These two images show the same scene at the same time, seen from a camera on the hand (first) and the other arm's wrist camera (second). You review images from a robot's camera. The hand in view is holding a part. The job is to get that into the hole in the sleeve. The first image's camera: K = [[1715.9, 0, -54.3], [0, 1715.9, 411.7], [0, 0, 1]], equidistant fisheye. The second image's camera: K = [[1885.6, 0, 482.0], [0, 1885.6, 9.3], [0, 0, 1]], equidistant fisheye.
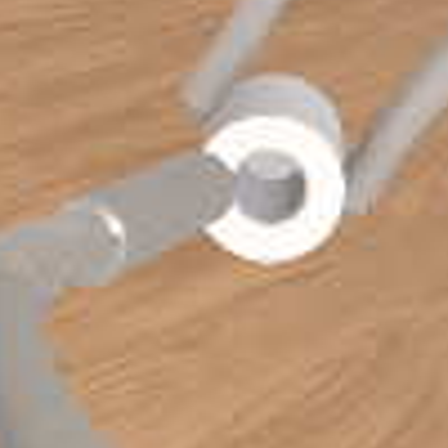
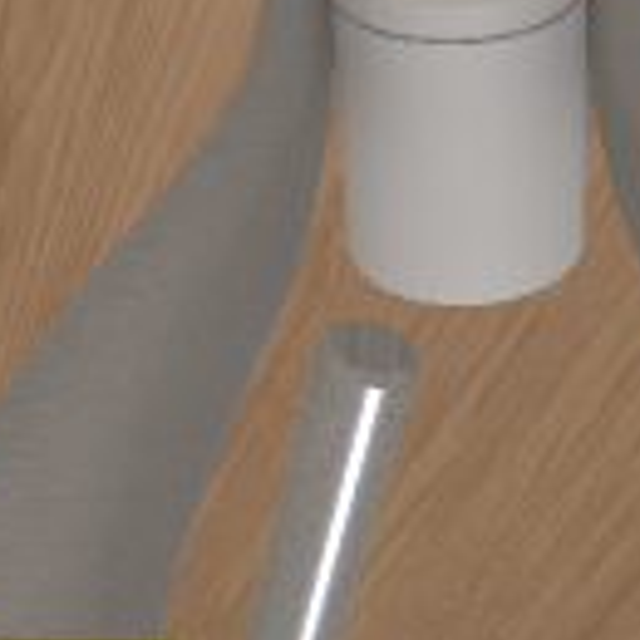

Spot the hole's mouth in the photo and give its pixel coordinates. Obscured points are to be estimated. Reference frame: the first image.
(268,189)
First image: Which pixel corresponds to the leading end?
(201,186)
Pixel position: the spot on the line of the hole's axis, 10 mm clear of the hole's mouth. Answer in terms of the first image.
(266,207)
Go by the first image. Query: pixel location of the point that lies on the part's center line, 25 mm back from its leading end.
(143,214)
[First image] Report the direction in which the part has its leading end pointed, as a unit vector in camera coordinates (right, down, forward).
[0.44, -0.27, 0.86]
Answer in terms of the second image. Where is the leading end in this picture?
(370,345)
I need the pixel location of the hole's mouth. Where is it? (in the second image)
(466,237)
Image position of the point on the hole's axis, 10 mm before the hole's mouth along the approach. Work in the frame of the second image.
(468,320)
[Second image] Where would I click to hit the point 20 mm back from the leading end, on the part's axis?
(333,484)
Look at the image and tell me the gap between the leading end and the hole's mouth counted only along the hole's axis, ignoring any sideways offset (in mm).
13.9
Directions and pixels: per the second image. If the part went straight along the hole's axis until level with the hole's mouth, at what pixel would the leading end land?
(363,231)
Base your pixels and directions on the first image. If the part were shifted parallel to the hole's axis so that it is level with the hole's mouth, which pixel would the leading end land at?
(207,162)
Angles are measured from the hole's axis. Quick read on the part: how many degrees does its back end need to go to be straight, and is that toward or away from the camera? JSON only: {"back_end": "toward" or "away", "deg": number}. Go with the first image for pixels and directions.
{"back_end": "away", "deg": 4}
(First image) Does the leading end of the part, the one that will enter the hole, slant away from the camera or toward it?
away
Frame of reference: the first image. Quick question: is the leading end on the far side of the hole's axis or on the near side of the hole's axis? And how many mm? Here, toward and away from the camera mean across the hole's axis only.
2.5 mm to the near side
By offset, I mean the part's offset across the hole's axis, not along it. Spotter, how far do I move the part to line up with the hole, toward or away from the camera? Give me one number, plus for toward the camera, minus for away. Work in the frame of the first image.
-2.5 mm
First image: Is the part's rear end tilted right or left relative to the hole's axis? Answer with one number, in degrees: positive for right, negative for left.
-15
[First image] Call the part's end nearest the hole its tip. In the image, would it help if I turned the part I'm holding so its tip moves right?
No
